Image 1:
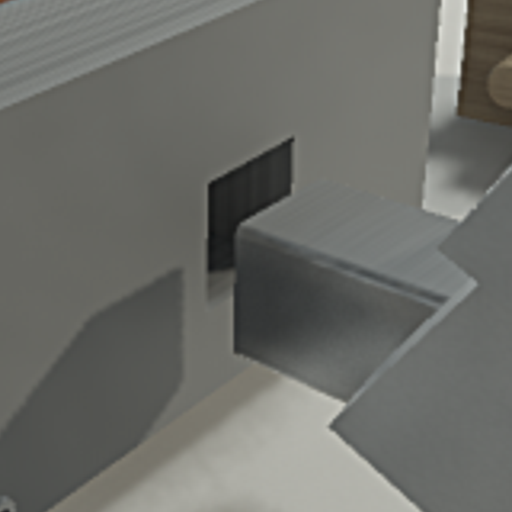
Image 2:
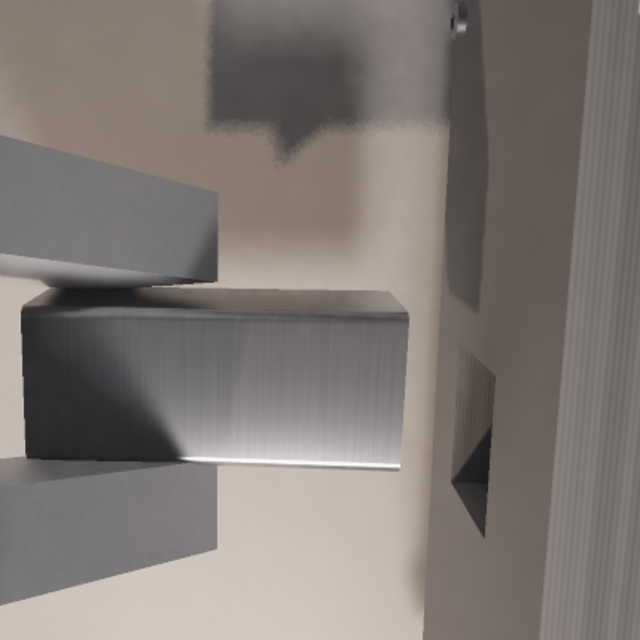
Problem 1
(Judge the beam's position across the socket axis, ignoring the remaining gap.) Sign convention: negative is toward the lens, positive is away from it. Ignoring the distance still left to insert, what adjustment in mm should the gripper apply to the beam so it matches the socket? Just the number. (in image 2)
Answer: 2
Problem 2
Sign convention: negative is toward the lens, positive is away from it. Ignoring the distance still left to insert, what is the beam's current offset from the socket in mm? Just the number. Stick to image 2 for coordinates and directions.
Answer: -2
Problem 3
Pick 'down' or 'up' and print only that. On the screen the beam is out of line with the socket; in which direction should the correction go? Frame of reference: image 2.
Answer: down
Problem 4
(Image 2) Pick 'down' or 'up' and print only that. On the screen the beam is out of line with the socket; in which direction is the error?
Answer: up
